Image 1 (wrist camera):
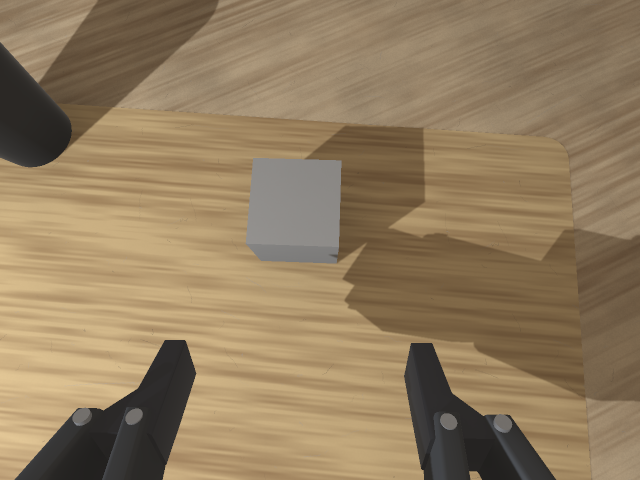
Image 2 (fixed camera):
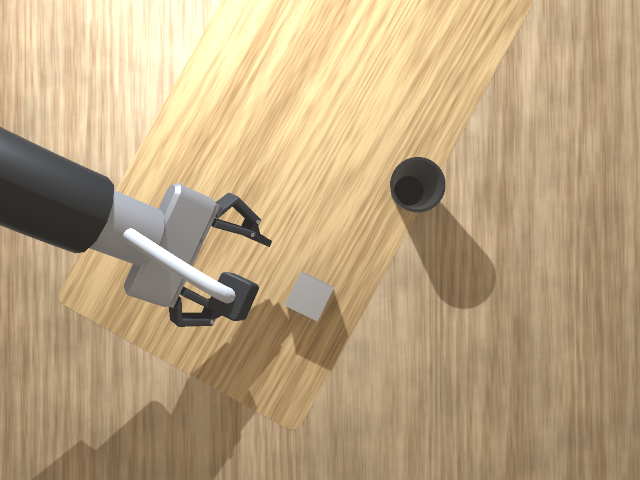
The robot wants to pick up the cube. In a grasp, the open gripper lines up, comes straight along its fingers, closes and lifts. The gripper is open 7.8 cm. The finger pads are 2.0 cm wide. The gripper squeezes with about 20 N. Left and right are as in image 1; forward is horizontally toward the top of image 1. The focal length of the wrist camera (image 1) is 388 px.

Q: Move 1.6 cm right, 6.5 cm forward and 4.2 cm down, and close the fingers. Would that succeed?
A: No
